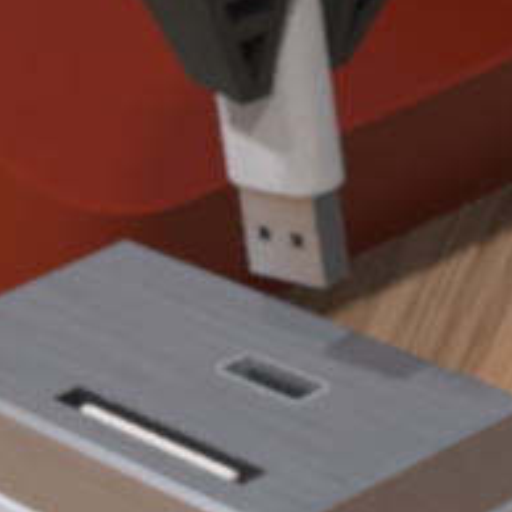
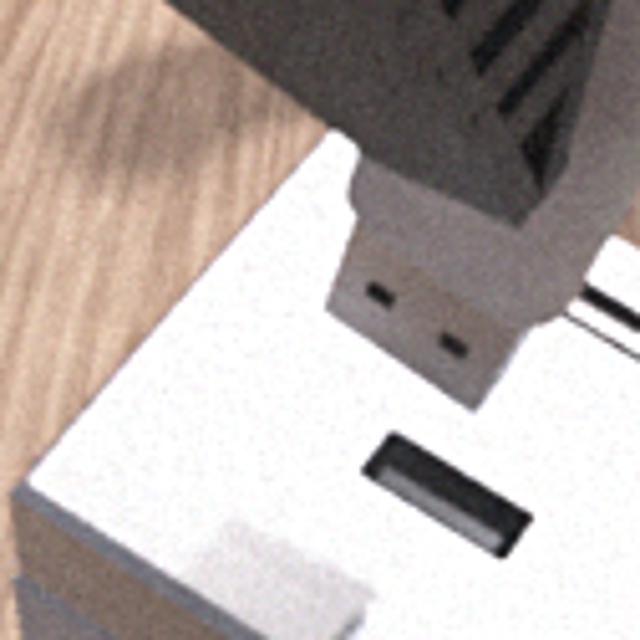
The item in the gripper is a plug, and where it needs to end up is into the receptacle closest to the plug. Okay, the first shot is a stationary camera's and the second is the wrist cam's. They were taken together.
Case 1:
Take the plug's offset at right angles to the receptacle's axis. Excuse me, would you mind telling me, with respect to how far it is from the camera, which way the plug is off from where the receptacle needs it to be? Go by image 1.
Too near the camera
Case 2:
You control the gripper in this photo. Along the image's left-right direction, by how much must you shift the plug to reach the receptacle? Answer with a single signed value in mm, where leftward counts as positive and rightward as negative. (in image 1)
+3.6 mm
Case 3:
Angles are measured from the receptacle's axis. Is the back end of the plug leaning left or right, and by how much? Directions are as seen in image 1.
Left, 6°
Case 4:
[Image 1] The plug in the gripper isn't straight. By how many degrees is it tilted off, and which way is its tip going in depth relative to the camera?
5°, tip toward the camera
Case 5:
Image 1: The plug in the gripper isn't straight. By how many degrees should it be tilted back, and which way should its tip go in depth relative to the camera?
5°, tip away from the camera
